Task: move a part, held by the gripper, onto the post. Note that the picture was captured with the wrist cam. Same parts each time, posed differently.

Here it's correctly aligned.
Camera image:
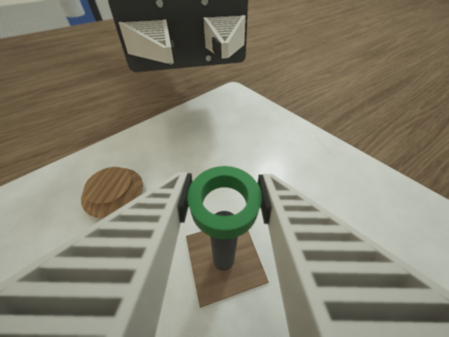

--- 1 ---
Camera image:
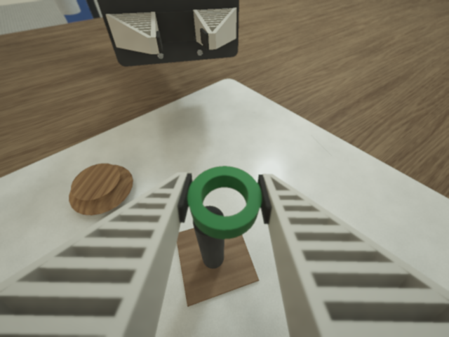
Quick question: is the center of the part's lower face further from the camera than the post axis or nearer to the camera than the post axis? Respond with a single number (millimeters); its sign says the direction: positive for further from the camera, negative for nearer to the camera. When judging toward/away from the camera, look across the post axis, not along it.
-1
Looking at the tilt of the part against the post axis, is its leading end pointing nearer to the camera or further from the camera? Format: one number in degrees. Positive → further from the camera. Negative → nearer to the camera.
0.0
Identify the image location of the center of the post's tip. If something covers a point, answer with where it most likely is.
(208, 217)
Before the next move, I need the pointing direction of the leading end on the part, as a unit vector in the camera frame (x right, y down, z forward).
[-0.01, 0.63, 0.78]
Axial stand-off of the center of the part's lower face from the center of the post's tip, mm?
12 mm

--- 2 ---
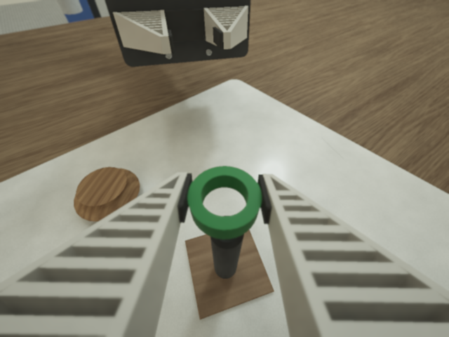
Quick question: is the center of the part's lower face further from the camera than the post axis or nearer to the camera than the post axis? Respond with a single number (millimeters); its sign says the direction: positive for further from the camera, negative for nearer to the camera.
+6
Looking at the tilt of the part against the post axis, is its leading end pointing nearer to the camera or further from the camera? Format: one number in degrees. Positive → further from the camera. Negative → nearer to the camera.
0.0
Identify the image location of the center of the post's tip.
(227, 229)
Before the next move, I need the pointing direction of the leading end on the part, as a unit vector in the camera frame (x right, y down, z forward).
[-0.01, 0.63, 0.78]
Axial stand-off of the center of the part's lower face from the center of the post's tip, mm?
9 mm

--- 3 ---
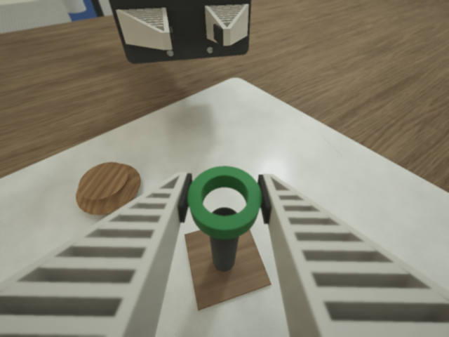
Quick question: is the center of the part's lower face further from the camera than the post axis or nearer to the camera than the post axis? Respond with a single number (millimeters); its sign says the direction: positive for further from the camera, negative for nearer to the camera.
+2
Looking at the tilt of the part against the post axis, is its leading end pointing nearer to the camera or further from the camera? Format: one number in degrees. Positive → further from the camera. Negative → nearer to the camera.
0.0
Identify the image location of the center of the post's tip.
(224, 220)
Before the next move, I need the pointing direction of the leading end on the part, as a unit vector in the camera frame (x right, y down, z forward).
[-0.01, 0.63, 0.78]
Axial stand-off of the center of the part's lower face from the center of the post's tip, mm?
9 mm

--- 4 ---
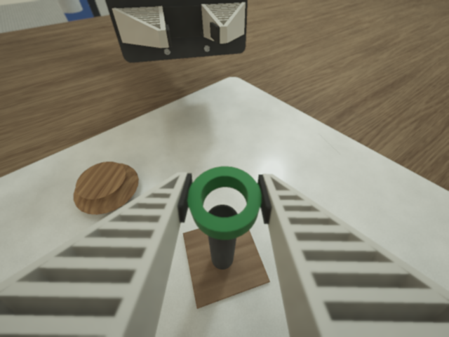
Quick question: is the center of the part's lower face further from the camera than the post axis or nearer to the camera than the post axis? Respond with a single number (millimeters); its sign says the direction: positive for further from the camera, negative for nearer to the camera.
+1
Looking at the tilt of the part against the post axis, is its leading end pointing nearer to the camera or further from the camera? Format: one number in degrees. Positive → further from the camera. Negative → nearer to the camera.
+2.6
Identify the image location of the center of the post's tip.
(222, 217)
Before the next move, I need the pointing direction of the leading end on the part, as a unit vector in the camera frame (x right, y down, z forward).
[0.03, 0.59, 0.80]
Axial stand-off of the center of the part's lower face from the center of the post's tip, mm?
7 mm

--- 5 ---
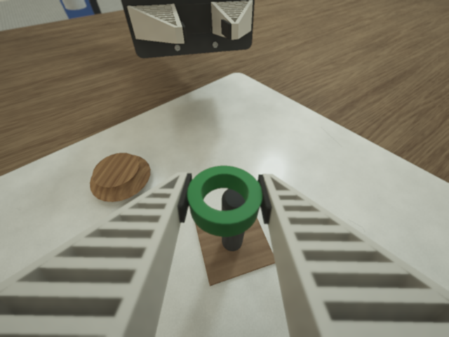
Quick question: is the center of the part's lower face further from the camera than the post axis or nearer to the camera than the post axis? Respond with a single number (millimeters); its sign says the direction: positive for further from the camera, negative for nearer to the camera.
-11
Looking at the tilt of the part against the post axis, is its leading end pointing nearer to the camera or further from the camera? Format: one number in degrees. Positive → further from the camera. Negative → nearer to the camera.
-7.9
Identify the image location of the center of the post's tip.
(236, 197)
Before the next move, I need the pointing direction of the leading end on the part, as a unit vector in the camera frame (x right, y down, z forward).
[-0.03, 0.72, 0.69]
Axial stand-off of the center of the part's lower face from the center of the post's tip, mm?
12 mm

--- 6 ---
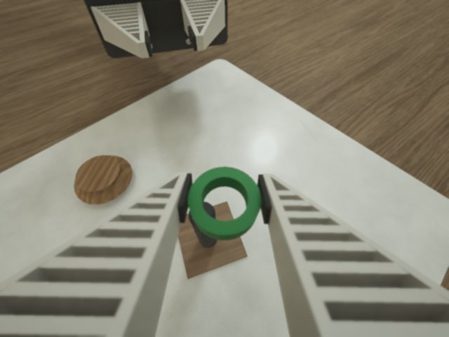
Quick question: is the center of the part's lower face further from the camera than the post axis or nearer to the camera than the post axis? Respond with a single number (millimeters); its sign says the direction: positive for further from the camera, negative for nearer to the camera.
-8
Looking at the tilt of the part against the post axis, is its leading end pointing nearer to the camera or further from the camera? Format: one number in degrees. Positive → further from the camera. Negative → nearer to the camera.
0.0
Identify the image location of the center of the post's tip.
(201, 212)
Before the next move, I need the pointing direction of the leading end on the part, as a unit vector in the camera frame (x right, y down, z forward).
[-0.01, 0.52, 0.86]
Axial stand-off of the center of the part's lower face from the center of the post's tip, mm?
26 mm
